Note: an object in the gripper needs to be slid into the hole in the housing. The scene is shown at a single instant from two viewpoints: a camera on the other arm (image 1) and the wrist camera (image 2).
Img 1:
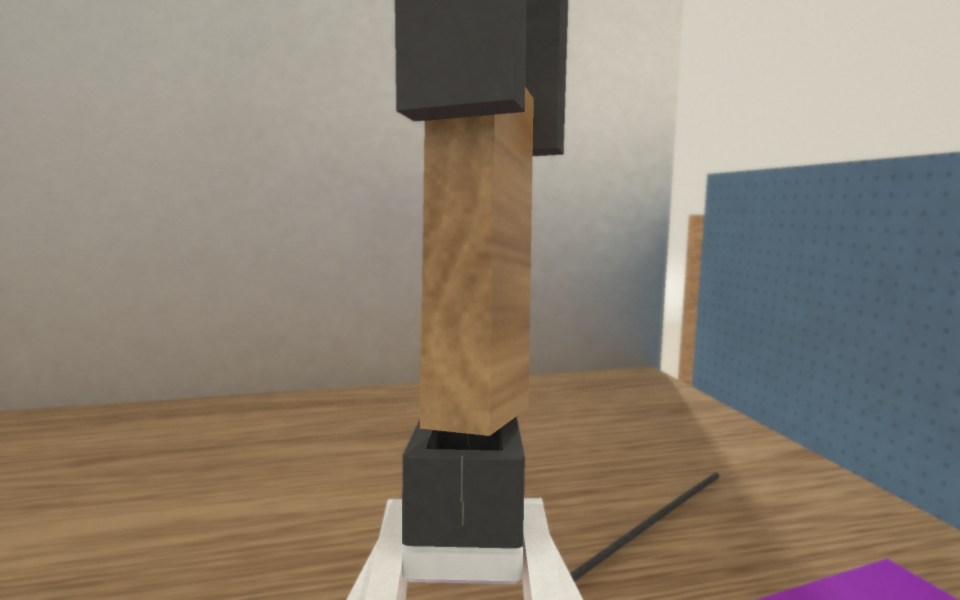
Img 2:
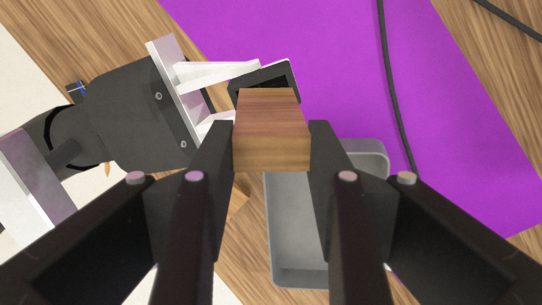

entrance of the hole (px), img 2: (264, 95)
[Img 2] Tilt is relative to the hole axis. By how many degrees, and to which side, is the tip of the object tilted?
2° to the left
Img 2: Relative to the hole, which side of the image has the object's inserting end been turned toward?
Left
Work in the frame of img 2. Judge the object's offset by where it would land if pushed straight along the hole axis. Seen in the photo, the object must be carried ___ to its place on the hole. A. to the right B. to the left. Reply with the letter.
B
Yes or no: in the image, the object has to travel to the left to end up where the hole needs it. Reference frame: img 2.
Yes
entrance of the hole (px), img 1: (467, 428)
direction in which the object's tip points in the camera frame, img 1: [-0.02, 1.00, 0.00]
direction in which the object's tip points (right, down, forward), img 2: [-0.04, -0.40, 0.91]
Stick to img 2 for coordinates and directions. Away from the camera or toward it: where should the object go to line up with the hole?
Toward it
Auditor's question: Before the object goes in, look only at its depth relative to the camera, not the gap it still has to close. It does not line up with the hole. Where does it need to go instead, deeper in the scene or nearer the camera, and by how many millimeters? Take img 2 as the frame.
Nearer the camera, 2.3 mm
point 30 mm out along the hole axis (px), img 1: (469, 287)
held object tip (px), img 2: (266, 100)
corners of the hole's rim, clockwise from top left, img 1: (439, 410), (499, 411), (503, 450), (425, 449)
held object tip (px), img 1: (479, 416)
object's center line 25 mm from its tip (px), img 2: (267, 114)
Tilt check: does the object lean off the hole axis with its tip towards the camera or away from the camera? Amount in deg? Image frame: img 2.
away, 1 degree
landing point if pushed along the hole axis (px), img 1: (479, 428)
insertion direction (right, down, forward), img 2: [0.00, -0.42, 0.91]
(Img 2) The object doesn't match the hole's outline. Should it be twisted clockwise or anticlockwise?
anticlockwise
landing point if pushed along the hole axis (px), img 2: (266, 99)
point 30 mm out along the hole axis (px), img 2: (263, 112)
